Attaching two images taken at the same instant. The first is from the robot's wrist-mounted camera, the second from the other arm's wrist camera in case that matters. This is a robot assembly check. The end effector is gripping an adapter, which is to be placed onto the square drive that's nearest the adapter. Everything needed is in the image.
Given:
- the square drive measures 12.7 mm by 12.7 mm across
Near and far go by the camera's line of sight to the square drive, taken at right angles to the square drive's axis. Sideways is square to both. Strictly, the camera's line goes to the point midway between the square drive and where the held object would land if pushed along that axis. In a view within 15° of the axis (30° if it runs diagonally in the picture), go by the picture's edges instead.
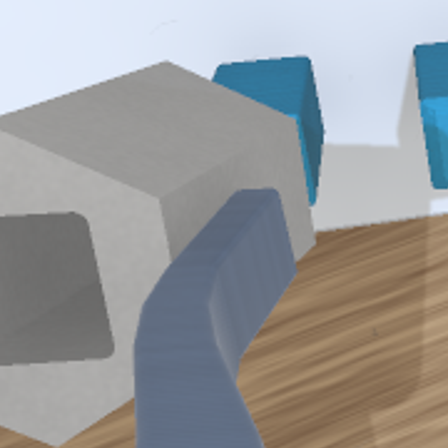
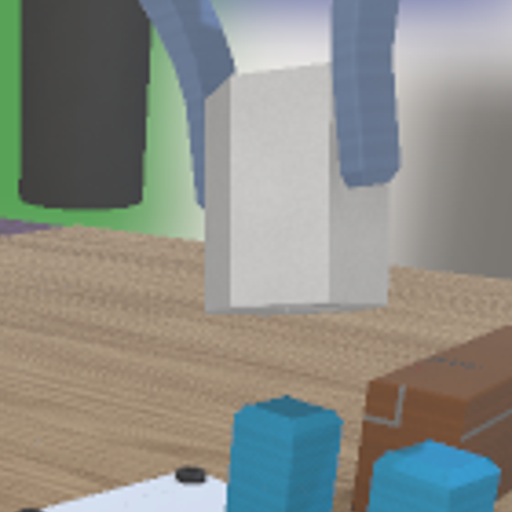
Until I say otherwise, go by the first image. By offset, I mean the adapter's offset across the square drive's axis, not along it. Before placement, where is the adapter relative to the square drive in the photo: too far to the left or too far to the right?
It's too far to the left.
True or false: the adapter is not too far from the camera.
True
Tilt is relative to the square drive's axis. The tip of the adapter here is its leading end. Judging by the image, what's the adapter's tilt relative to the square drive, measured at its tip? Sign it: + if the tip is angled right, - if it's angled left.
15.7°
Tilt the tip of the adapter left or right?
Left
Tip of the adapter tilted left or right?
Right
